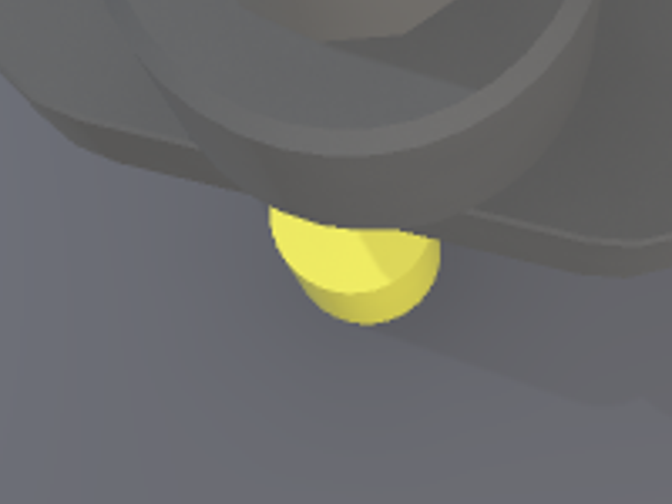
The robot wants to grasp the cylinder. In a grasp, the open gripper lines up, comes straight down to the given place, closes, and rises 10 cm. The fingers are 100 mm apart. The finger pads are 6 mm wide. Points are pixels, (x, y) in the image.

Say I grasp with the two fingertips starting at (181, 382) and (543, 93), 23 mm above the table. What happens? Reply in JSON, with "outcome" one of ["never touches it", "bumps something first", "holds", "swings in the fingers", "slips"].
{"outcome": "holds"}
